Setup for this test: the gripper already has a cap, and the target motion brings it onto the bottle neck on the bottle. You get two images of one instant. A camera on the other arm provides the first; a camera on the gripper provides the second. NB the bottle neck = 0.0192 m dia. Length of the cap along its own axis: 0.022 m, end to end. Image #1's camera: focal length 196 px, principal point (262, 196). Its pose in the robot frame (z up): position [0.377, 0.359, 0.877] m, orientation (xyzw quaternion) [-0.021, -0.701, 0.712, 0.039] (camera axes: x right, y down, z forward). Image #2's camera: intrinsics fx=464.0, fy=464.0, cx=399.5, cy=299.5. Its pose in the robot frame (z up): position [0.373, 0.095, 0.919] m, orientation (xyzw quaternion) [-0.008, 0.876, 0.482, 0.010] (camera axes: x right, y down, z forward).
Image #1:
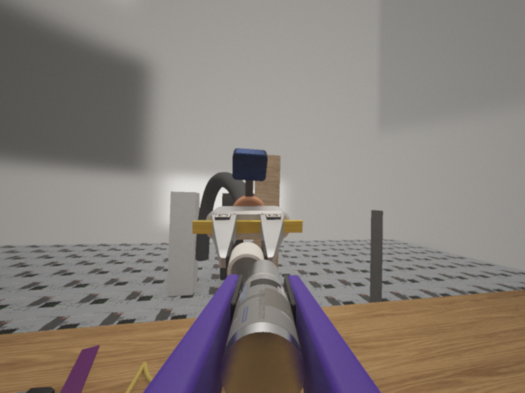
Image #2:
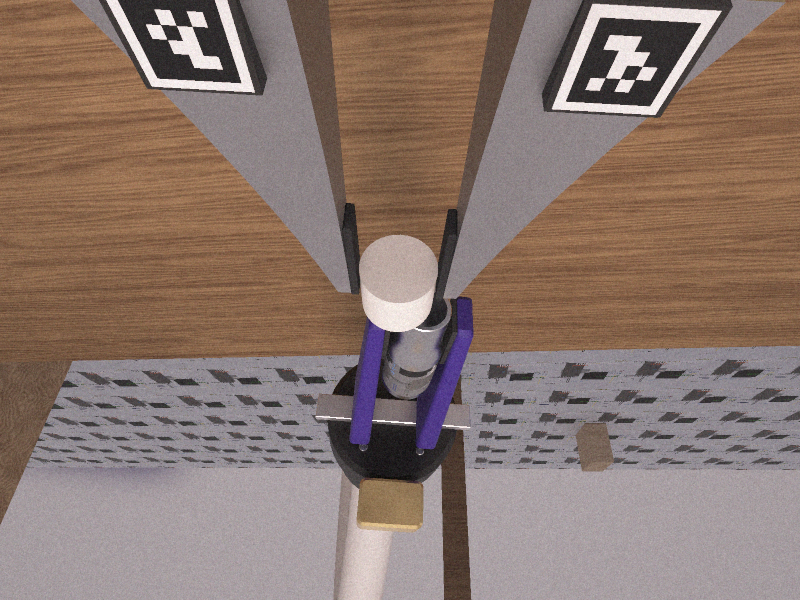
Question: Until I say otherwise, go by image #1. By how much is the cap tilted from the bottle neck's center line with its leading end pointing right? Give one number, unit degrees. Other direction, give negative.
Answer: 4.4
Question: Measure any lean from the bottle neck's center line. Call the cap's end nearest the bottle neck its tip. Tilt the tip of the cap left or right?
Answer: Left
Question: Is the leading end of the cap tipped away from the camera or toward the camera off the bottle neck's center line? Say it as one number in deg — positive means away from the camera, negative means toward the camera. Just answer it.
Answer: 4.0
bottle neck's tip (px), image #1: (263, 275)
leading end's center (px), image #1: (246, 272)
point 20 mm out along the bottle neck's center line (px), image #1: (263, 263)
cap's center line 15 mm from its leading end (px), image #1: (246, 262)
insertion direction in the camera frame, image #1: [-0.01, 0.01, -1.00]
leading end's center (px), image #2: (397, 300)
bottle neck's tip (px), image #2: (425, 307)
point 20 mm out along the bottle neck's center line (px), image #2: (434, 277)
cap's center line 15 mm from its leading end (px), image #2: (398, 279)
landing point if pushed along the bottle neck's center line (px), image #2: (396, 305)
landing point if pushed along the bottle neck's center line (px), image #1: (246, 274)
